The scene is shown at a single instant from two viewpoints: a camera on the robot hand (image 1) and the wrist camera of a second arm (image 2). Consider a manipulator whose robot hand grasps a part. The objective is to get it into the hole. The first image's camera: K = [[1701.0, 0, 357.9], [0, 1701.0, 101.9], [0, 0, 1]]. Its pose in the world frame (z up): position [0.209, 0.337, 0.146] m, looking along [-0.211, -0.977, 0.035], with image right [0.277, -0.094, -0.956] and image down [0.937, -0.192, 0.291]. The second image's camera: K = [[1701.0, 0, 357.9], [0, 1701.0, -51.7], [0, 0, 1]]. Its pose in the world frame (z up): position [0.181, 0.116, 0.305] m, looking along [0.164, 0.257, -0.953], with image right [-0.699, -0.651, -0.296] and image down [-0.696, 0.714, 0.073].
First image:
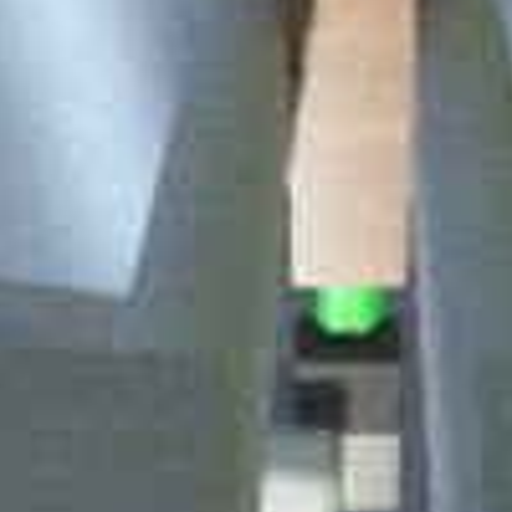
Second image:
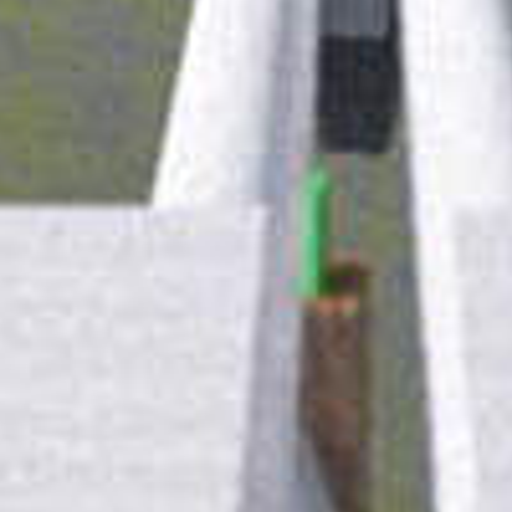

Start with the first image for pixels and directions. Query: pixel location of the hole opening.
[348, 336]
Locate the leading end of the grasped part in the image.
[348, 323]
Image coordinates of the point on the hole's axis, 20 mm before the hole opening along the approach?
[349, 186]
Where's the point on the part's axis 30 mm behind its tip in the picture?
[350, 77]
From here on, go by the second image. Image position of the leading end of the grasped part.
[314, 186]
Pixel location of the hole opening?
[360, 128]
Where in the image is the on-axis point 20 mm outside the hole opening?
[359, 320]
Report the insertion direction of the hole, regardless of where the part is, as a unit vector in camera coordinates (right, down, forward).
[0.01, -0.94, -0.34]
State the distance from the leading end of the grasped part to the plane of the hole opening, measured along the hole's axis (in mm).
6.2 mm
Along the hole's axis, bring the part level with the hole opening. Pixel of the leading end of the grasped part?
[314, 125]
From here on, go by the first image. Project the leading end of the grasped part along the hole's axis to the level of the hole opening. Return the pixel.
[348, 367]
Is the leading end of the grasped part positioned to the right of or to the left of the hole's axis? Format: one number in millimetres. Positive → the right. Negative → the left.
0.0
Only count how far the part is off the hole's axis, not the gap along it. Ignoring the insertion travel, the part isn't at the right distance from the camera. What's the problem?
It's too close to the camera.
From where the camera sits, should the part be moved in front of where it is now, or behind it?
behind
